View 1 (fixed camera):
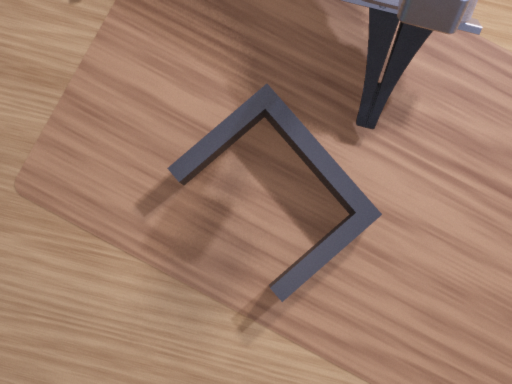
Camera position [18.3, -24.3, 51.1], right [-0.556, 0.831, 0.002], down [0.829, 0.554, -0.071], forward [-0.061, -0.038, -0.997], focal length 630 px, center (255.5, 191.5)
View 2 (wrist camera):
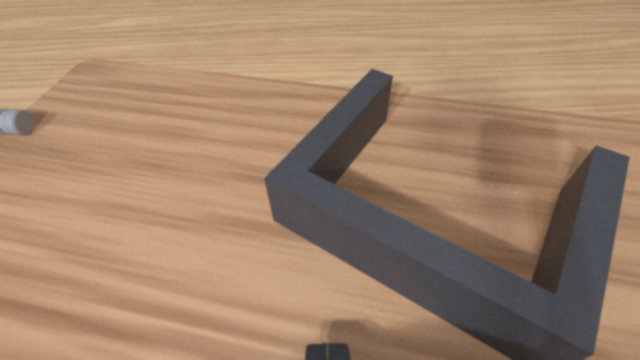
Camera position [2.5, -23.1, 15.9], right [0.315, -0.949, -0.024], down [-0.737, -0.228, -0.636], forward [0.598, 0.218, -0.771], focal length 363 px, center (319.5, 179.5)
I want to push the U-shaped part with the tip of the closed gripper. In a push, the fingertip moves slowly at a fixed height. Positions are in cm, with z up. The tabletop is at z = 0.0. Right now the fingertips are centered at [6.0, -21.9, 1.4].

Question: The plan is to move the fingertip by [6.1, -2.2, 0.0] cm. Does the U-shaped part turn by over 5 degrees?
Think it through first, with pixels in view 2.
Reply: The push goes from [327, 348] to [413, 230].
In view 2, it goes mostly up.
The center of mass is at [427, 211]. Projected to the push's height, it's at [425, 216].
The push's line passes through the center of mass.
Pushing up, through the center of mass, slides it with almost no turn.
Answer: No
